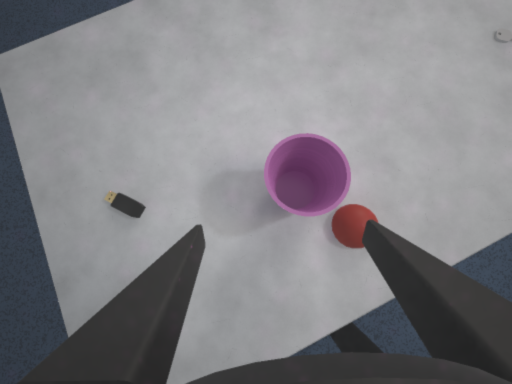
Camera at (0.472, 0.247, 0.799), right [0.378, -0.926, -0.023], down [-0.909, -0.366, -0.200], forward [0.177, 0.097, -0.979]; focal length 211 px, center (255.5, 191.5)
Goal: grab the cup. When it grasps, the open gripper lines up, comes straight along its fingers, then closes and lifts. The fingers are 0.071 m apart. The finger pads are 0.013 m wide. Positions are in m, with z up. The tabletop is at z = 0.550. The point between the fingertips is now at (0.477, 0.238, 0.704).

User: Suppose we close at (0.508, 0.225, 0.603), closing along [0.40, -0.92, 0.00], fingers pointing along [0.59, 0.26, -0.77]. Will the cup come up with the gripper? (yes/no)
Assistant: no
